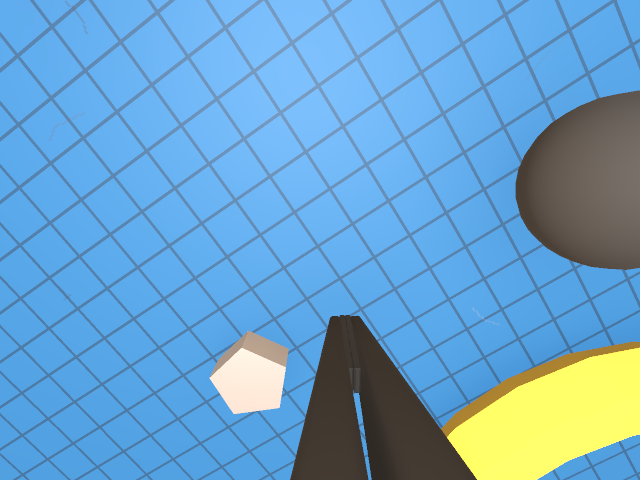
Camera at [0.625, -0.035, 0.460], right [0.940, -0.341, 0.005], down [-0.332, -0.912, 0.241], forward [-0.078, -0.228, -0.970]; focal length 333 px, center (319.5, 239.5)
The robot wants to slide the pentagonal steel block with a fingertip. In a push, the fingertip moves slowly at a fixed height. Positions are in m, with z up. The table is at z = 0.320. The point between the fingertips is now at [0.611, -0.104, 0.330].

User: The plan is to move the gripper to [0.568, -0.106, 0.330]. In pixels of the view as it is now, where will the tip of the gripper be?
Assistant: [252, 358]

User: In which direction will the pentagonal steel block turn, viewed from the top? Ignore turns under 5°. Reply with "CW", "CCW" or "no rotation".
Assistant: CCW

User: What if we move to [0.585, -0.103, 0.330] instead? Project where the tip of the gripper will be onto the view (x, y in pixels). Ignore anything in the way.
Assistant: [287, 341]

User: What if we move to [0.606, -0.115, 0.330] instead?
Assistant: [340, 349]

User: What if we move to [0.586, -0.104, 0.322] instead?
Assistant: [290, 333]
